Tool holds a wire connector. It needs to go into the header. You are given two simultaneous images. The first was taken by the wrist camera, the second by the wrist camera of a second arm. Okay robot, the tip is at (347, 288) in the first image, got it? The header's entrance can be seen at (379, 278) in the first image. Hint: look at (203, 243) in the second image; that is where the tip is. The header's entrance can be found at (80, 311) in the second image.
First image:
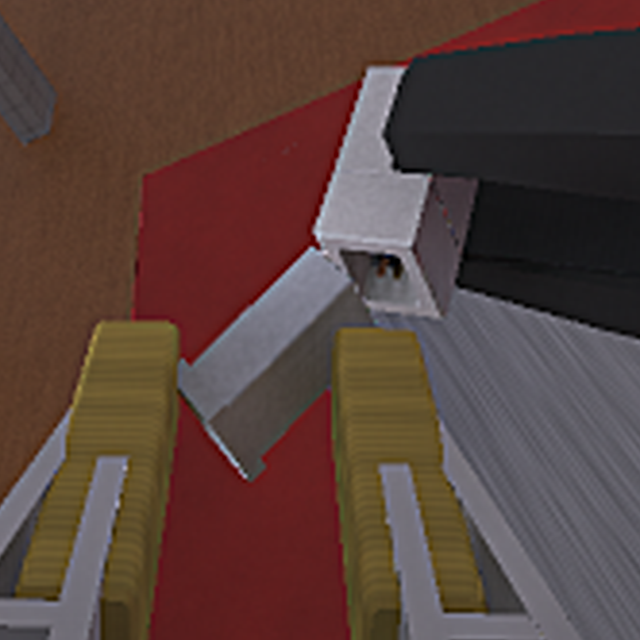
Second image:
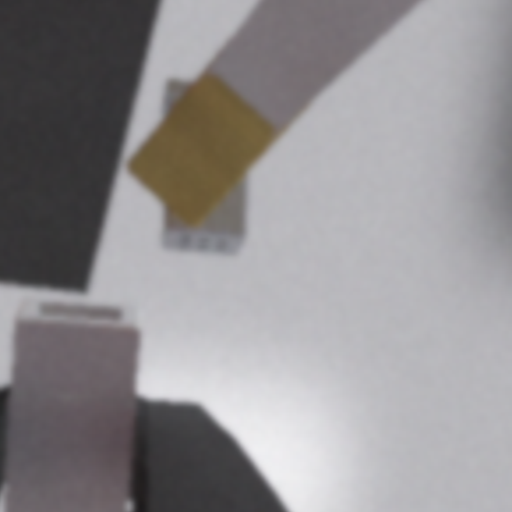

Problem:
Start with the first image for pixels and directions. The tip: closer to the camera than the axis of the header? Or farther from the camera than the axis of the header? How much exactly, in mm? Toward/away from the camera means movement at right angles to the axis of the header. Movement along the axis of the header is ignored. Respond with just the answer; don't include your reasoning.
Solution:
13.1 mm closer
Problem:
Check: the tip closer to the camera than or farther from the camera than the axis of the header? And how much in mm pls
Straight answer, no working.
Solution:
13.1 mm closer
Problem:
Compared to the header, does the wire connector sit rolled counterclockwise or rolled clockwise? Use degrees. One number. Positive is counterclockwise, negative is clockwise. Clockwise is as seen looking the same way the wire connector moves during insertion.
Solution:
2
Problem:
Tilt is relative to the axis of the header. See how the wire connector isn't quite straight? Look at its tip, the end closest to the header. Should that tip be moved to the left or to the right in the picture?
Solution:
Left
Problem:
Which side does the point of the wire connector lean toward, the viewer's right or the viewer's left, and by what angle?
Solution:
The viewer's right, 28°
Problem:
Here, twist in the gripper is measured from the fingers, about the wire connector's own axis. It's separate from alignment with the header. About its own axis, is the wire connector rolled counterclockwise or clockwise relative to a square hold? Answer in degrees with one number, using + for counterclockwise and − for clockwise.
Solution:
32
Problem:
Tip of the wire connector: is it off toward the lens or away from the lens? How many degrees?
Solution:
Toward the lens, 15°
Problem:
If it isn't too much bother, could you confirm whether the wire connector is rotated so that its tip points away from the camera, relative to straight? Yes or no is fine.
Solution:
No
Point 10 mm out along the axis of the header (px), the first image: (355, 364)
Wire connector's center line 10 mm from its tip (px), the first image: (272, 363)
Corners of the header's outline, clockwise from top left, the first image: (336, 248), (398, 255), (422, 307), (361, 299)
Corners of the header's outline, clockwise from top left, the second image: (39, 301), (124, 307), (123, 321), (34, 315)
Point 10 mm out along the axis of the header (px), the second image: (86, 223)
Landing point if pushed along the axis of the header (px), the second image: (196, 326)
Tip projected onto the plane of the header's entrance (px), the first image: (372, 207)
